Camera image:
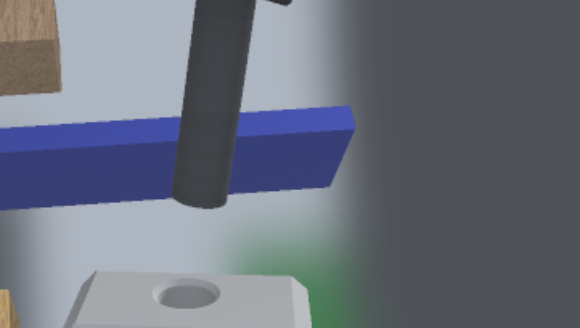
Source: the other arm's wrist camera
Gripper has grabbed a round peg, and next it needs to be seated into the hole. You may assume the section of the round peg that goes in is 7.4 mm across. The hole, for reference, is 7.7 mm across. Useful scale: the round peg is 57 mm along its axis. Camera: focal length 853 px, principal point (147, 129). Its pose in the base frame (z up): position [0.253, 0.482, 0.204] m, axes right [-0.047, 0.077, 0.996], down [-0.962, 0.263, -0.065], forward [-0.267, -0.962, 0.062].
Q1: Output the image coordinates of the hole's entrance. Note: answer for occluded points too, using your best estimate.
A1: (186, 292)
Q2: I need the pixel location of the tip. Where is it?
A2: (199, 197)
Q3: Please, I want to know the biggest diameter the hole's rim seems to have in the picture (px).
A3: 58
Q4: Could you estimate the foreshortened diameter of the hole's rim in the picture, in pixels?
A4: 26
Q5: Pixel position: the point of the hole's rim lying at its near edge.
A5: (186, 306)
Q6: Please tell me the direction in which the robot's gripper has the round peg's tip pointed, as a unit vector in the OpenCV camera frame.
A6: [-0.11, 0.95, 0.29]
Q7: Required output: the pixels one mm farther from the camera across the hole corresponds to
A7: 3.4
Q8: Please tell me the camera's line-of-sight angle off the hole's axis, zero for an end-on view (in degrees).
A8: 63.7
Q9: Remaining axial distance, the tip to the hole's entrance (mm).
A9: 12 mm
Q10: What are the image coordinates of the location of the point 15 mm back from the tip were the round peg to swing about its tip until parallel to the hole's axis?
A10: (197, 87)
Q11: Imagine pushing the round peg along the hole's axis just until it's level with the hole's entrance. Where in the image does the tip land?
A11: (200, 282)
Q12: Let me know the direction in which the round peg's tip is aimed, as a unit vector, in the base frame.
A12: [-0.99, -0.04, -0.15]
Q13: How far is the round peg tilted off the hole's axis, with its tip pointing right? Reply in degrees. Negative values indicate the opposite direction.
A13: -8.1
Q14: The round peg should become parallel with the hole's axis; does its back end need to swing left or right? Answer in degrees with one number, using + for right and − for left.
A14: -8.1
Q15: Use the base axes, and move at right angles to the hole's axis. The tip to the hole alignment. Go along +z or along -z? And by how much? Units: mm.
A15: 2 mm -z
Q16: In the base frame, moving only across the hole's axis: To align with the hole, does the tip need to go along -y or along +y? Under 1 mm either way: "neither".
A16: +y
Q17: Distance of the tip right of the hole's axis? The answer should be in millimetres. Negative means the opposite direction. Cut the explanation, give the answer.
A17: +2
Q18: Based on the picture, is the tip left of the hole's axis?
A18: no
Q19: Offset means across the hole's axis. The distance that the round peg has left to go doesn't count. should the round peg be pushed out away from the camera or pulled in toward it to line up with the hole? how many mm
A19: pulled in toward the camera, 3 mm
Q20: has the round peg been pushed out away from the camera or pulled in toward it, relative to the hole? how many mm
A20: pushed out away from the camera, 3 mm
